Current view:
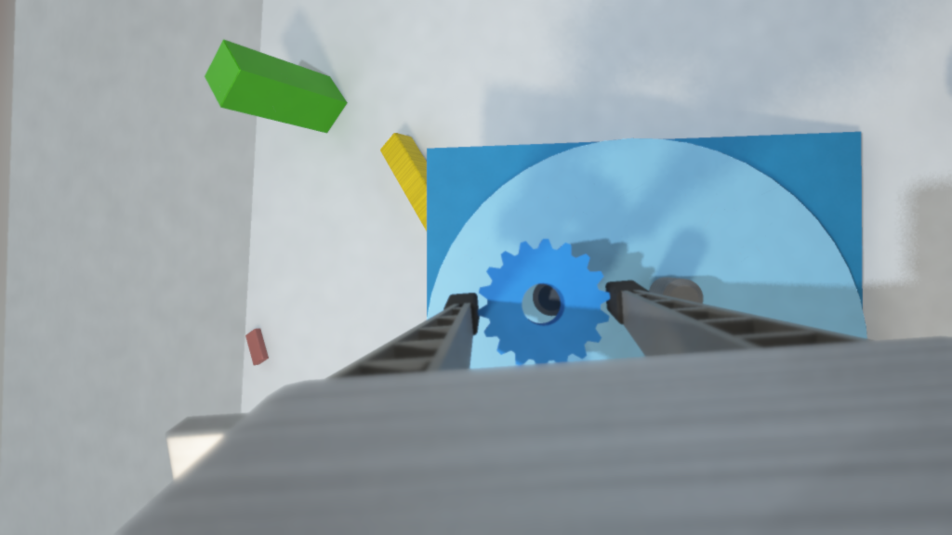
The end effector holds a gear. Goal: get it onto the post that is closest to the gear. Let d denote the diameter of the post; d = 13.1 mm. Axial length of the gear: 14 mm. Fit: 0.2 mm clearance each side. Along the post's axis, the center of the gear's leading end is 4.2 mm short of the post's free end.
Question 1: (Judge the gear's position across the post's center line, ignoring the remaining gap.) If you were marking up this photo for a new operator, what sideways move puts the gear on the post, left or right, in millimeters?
Right, 3.6 mm
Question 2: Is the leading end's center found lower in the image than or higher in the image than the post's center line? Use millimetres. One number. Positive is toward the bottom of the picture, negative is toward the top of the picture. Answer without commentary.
1.7
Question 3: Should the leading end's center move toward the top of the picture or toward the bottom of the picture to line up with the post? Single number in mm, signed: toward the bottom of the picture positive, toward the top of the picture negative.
-1.7
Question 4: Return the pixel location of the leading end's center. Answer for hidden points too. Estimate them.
[540, 303]
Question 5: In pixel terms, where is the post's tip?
[551, 297]
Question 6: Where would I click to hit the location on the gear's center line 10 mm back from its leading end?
[542, 304]
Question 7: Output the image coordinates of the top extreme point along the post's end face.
[551, 284]
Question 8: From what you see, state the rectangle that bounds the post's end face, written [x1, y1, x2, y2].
[538, 284, 564, 310]
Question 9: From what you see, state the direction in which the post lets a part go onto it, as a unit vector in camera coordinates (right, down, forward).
[0.16, 0.01, 0.99]
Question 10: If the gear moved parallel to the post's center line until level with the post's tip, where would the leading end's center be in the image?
[541, 302]
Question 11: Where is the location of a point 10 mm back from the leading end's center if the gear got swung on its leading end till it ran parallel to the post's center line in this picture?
[539, 305]
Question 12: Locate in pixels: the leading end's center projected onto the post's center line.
[551, 298]
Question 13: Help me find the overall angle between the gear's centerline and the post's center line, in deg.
6.0
